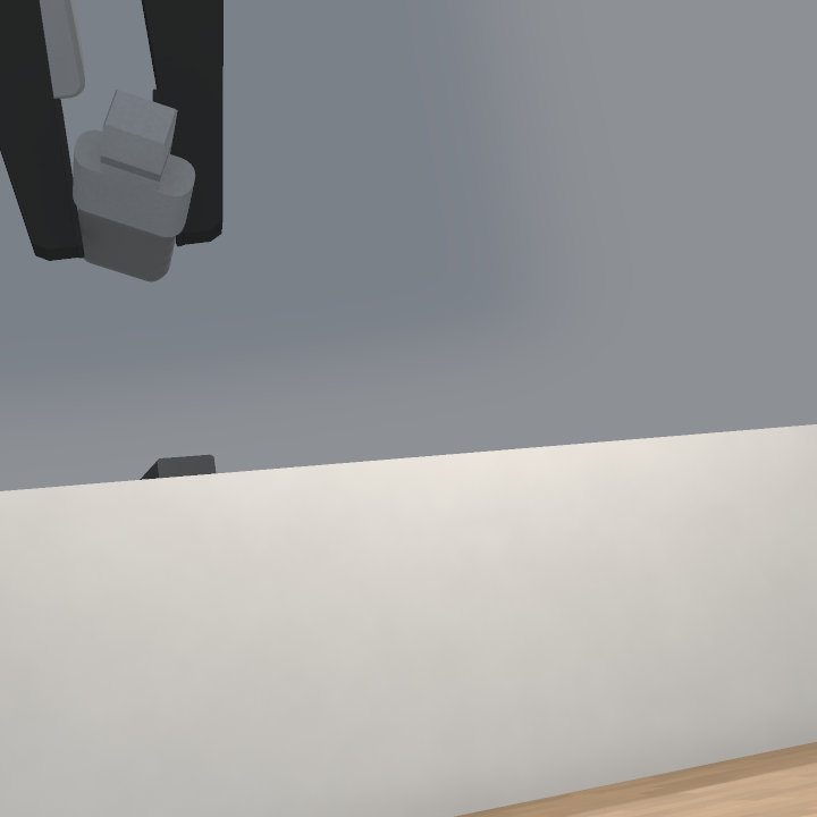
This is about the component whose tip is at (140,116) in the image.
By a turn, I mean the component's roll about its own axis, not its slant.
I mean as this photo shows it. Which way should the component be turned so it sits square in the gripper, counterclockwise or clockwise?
counterclockwise

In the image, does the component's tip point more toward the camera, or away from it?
toward
